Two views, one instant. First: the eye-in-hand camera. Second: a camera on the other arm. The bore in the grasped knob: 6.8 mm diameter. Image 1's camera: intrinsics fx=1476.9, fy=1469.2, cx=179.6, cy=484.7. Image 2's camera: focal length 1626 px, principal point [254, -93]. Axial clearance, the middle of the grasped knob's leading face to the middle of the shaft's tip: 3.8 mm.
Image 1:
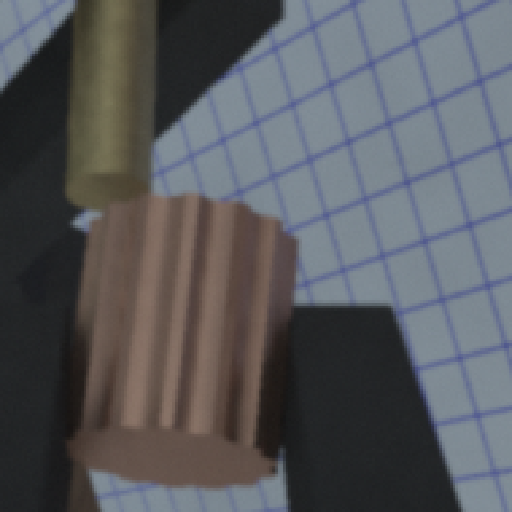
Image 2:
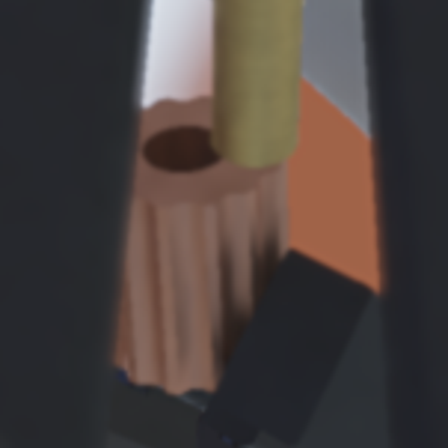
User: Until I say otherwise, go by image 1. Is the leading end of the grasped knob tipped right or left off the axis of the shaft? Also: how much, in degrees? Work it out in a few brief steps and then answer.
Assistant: Leading end at [194, 240]
10 mm back along its center line: [180, 365]
If it were straight, that would be at [192, 364]
The difference has a component of 11.8 px left
At about 13.67 px/mm, that's 11.8 / 13.67 = 0.9 mm
Its rear end leans asin(0.9 / 10) = 5° that way, so its leading end points right
Answer: 5° right
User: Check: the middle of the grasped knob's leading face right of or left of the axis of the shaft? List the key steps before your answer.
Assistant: Leading end at [194, 240], shaft at [108, 193]
Gap along the axis ≈ 3.8 mm
Pushed straight on, it lands at [195, 195]
Its miss has a component of 86.5 px right
Scale that way ≈ 13.2 px/mm
Offset = 86.5 / 13.2 = 6.6 mm
Answer: right
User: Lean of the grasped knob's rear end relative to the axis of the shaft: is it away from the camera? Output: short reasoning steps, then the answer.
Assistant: If it were straight, the grasped knob would be seen about 63° from end-on
It's seen about 66° from end-on
Its rear end leans 66 - 63 = 3° away from the camera, so its leading end points toward the camera
Answer: yes
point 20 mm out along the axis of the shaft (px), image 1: [99, 442]
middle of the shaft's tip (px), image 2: [254, 139]
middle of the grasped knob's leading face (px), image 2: [184, 148]
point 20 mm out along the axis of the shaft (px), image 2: [250, 339]
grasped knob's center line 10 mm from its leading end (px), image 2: [190, 254]
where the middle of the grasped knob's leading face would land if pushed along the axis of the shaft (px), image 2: [184, 108]
